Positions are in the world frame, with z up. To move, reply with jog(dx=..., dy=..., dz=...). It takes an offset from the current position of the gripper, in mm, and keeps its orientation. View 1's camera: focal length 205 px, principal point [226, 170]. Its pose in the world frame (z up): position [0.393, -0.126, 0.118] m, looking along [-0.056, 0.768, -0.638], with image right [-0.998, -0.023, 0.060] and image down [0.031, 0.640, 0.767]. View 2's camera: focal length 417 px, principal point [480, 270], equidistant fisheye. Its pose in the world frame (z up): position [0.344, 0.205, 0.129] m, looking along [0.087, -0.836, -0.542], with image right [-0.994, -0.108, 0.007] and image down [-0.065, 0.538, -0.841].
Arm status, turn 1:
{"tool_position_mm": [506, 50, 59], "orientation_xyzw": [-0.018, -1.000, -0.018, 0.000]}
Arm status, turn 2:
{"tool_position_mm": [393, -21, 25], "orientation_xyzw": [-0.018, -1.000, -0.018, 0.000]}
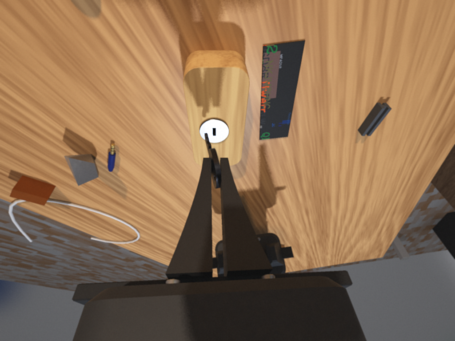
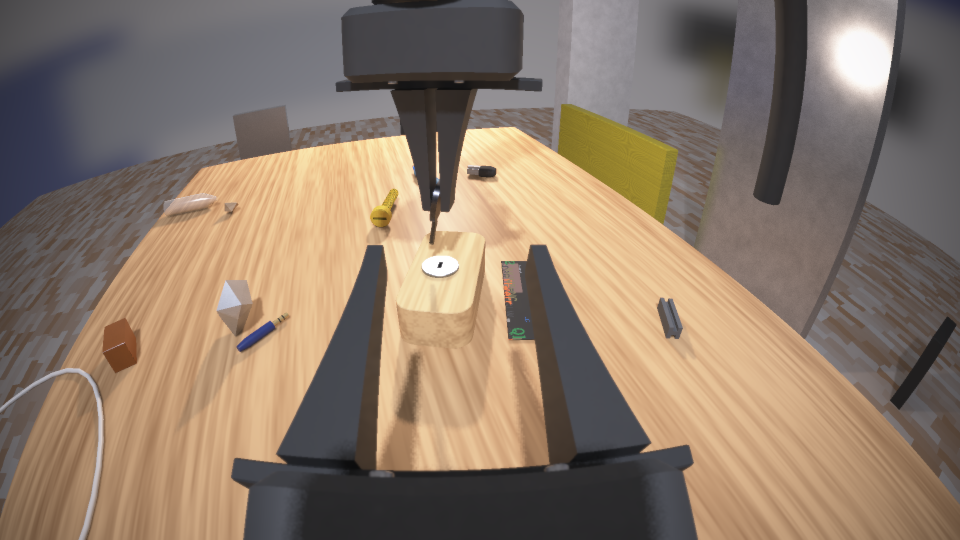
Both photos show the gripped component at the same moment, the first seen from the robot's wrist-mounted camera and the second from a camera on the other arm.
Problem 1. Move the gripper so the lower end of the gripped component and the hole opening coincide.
jog(dx=-6, dy=7, dz=-11)

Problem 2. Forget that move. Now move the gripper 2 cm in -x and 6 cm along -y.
jog(dx=-20, dy=-60, dz=0)

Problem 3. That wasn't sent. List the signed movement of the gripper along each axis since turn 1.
[-113, -71, -34]
